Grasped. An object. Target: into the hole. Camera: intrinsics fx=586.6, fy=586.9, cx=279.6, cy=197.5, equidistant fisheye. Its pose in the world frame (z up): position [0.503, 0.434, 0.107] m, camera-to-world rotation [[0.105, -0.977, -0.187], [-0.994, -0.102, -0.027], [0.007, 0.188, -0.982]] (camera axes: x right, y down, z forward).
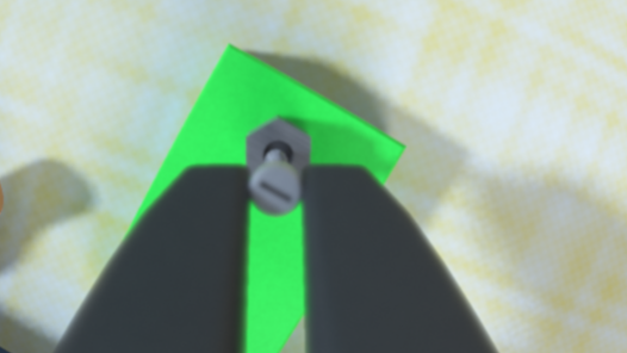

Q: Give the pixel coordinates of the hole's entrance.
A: (278, 155)

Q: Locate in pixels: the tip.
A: (275, 160)

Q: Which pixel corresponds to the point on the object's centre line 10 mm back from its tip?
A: (275, 175)

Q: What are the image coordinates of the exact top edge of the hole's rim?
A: (278, 140)

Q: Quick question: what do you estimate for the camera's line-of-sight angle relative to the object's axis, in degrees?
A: 11

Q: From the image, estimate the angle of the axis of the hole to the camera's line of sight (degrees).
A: 7

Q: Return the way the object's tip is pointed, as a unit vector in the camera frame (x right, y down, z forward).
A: [-0.01, -0.25, 0.97]

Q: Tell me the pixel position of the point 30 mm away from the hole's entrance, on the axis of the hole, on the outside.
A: (279, 194)

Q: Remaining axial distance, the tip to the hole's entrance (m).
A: Hard to tell when looking along the axis: probably 0.0000 to 0.0100 m. A side view would settle it.

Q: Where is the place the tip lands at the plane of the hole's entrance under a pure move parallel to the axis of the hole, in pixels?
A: (275, 158)

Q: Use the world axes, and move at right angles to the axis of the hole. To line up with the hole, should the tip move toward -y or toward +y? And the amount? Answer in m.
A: 0.0003 m -y

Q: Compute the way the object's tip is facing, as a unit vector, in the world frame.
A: [0.06, 0.01, -1.00]

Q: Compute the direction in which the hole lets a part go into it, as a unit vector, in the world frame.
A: [0.00, 0.00, -1.00]

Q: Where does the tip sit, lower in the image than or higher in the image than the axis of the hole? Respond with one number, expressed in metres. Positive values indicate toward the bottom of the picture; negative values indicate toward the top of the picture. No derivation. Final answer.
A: 0.0004

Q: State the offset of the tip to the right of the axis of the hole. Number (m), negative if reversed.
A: -0.0003

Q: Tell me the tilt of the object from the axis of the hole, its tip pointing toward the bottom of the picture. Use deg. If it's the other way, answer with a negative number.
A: -3

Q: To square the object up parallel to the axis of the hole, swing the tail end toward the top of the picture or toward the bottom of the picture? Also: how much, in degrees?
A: 3 degrees up

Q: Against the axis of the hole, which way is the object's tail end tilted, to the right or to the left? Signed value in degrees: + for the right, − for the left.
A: 0

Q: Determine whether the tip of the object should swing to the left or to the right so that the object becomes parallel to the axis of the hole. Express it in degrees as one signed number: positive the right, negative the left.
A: 0
